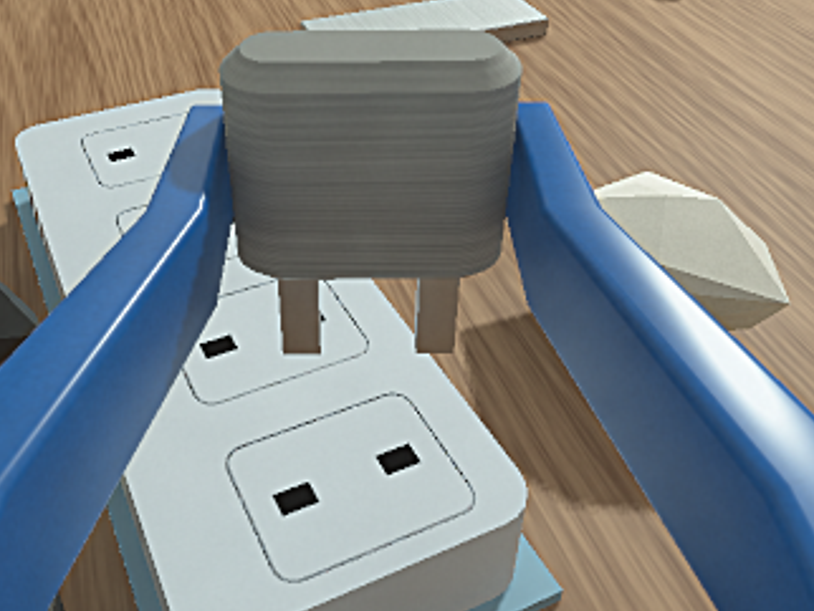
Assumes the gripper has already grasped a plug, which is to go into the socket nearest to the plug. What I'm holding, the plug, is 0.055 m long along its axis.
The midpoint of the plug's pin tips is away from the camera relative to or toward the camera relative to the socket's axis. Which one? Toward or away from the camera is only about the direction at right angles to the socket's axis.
Toward
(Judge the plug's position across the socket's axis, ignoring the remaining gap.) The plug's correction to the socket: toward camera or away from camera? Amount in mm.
Away from camera, 2.9 mm.
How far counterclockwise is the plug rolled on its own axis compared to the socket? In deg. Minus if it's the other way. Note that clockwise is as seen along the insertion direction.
-25
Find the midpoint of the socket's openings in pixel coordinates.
(348,478)
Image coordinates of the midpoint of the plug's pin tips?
(367,347)
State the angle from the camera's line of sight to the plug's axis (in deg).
46°
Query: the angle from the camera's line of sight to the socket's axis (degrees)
38°
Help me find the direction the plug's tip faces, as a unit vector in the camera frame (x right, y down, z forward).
[0.02, 0.81, 0.59]
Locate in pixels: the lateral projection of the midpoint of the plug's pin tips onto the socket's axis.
(346,335)
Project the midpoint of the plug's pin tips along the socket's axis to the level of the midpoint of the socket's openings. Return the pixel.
(366,490)
